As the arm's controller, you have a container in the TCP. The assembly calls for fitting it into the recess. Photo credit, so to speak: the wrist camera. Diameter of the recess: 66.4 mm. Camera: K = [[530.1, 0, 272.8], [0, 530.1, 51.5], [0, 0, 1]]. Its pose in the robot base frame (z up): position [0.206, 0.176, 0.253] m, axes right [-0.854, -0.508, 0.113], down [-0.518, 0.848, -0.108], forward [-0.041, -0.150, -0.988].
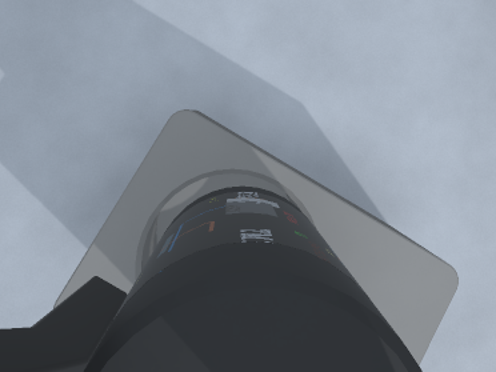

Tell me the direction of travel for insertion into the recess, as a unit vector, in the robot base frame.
[0.00, 0.00, -1.00]
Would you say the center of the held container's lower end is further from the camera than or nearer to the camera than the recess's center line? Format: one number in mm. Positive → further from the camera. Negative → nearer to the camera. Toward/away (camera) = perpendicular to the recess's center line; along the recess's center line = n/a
2.3
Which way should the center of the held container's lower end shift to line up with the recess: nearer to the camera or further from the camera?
Nearer
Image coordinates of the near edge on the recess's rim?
(218, 175)
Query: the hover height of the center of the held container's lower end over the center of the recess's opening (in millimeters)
6.8 mm
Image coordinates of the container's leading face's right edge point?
(319, 259)
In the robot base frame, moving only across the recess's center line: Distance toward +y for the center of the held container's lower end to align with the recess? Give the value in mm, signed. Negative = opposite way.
0.2
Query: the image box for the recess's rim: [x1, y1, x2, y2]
[141, 175, 316, 356]
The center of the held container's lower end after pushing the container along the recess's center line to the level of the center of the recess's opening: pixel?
(239, 268)
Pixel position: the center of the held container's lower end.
(240, 273)
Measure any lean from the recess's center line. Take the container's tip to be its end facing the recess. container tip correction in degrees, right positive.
-2
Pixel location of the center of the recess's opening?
(230, 263)
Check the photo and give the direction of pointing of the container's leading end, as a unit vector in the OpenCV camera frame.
[-0.08, 0.12, 0.99]
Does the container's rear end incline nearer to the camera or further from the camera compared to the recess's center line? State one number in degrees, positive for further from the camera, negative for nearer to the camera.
-1
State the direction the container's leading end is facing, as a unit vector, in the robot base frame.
[-0.04, 0.00, -1.00]
